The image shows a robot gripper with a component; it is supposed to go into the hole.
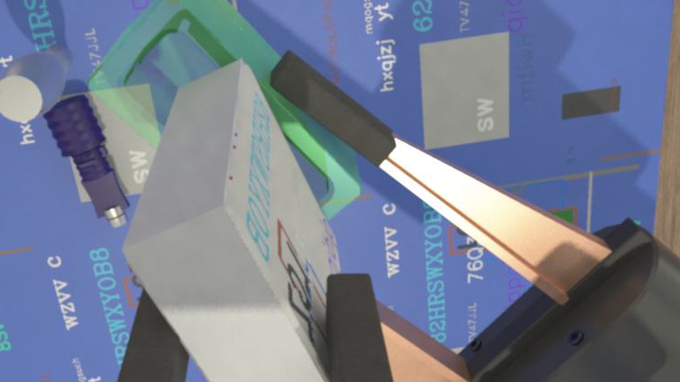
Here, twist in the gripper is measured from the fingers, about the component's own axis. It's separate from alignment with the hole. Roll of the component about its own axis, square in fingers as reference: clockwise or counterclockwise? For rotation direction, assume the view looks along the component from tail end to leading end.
counterclockwise
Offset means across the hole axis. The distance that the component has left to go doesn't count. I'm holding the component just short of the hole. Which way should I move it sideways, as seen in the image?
Left.
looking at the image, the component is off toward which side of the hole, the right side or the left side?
the right side
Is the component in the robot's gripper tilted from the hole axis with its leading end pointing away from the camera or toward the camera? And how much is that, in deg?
away, 1°
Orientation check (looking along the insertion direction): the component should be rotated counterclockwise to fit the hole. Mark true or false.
True
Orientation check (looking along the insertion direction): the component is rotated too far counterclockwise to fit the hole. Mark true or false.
False
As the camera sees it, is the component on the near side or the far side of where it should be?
the far side
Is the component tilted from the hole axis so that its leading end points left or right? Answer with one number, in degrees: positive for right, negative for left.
-1
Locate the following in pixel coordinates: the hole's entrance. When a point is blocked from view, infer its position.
[230, 140]
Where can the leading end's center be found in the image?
[261, 171]
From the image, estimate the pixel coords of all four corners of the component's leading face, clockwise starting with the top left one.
[179, 90], [242, 60], [334, 243], [277, 266]
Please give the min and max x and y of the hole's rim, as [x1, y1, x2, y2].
[116, 28, 334, 236]
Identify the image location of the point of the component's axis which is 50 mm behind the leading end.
[258, 262]
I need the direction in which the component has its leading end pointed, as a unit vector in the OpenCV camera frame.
[-0.03, -0.50, 0.87]
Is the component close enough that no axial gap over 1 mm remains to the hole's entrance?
yes
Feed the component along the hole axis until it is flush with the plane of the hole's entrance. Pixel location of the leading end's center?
[261, 169]
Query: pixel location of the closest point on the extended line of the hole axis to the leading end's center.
[229, 141]
